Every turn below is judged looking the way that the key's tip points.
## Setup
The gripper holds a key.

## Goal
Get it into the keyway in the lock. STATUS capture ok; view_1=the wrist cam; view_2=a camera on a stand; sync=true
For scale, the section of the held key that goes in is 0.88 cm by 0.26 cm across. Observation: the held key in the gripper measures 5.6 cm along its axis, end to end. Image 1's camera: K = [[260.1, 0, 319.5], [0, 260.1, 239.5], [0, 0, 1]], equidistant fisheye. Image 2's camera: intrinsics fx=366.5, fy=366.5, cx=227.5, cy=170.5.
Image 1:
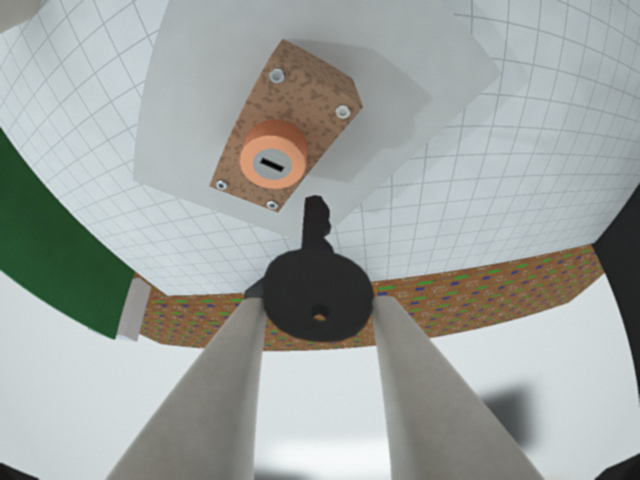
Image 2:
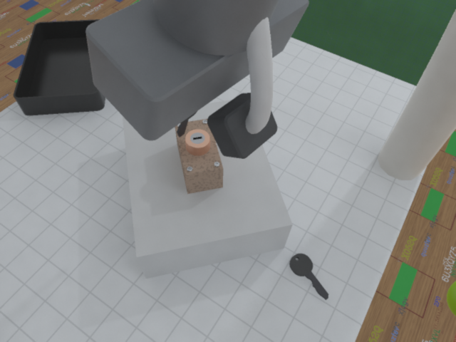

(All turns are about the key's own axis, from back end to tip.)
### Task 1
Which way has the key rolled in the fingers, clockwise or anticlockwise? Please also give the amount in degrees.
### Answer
Clockwise, 10°
